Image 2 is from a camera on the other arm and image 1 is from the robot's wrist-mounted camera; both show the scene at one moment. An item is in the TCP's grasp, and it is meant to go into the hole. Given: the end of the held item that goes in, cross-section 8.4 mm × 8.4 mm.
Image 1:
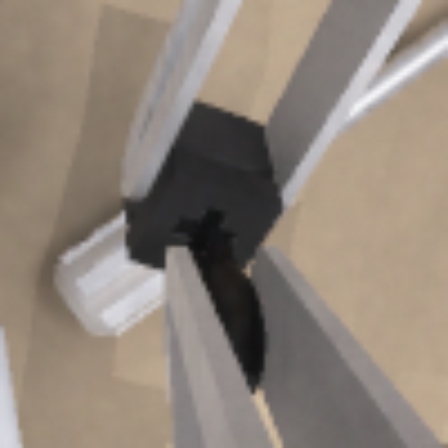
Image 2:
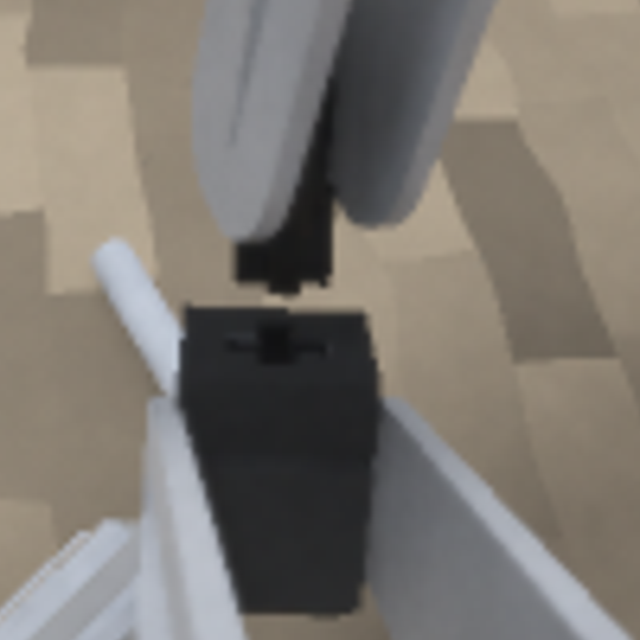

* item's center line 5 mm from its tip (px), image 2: (284, 224)
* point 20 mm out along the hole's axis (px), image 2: (287, 122)
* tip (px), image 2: (281, 279)
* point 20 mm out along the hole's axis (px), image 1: (219, 333)
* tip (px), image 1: (209, 262)
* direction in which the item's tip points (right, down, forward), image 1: [-0.01, -0.62, 0.79]
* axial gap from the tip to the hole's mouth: 6.0 mm
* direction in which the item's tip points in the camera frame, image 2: [0.00, 0.93, 0.36]
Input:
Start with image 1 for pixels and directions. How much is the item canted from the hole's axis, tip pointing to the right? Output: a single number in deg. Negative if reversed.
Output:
0
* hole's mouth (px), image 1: (205, 235)
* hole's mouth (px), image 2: (277, 343)
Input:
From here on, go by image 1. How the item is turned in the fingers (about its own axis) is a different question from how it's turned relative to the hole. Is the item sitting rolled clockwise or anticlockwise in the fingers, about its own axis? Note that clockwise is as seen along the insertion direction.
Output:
clockwise
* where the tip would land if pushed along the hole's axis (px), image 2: (278, 343)
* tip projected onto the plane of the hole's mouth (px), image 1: (205, 234)
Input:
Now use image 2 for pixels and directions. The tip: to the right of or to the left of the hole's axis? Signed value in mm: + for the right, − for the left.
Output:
0.1
